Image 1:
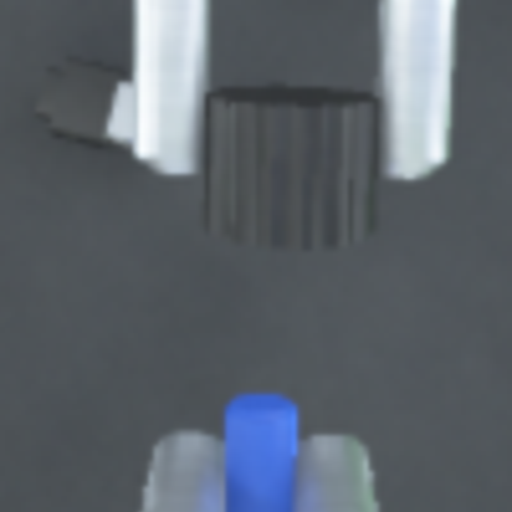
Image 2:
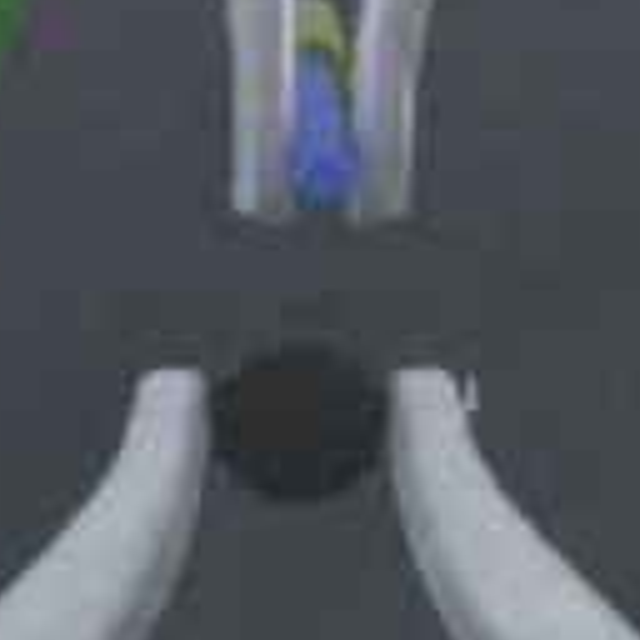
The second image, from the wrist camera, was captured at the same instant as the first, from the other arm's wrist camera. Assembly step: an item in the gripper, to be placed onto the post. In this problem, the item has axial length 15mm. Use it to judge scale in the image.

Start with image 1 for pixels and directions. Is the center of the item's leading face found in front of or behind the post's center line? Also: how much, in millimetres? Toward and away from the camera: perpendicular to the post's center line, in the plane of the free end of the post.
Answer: 18.5 mm behind
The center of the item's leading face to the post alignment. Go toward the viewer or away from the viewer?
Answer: Toward
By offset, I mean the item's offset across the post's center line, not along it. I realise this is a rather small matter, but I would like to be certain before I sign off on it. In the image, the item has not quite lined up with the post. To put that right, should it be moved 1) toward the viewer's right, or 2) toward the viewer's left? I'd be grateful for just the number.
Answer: 2
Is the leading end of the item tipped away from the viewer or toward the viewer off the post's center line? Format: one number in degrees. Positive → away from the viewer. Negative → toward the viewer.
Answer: 0
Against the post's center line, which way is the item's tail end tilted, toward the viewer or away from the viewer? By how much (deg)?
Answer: 0 degrees
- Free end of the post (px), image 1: (261, 402)
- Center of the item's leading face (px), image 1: (289, 229)
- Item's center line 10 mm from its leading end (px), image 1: (291, 138)
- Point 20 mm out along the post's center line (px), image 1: (263, 200)
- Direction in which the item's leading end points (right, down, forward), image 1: [-0.02, 0.99, 0.13]
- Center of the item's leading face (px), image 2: (298, 370)
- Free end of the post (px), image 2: (325, 181)
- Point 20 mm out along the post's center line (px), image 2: (332, 233)
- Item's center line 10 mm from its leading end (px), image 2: (298, 407)
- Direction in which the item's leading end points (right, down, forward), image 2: [-0.02, -0.16, 0.99]
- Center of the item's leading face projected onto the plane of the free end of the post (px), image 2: (296, 326)
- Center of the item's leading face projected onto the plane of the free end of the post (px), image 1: (287, 345)
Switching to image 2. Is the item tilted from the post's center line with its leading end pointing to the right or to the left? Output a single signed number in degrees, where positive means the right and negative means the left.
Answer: 1
